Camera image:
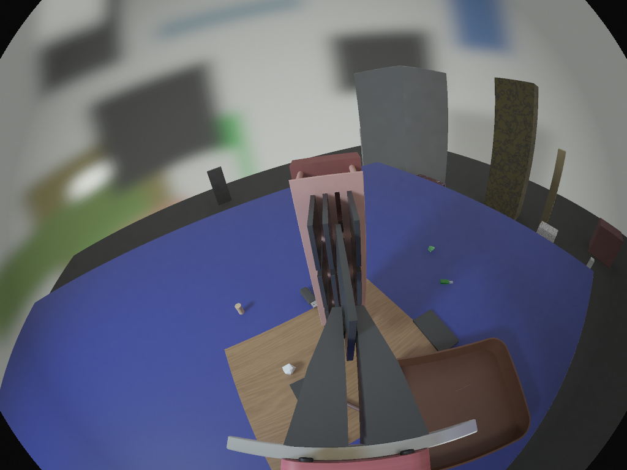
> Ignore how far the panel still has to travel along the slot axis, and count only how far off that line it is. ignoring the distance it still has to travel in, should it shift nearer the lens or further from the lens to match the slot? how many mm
nearer the lens, 5.9 mm
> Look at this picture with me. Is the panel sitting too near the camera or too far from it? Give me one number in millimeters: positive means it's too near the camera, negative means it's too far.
-5.9 mm
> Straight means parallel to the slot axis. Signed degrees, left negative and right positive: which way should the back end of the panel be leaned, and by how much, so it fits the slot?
-2°
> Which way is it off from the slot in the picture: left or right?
Left
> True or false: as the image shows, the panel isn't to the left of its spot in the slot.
False
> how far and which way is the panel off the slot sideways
3.4 mm left
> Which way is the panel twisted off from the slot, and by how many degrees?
Clockwise, 4°
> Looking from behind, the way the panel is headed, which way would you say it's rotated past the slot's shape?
Clockwise.
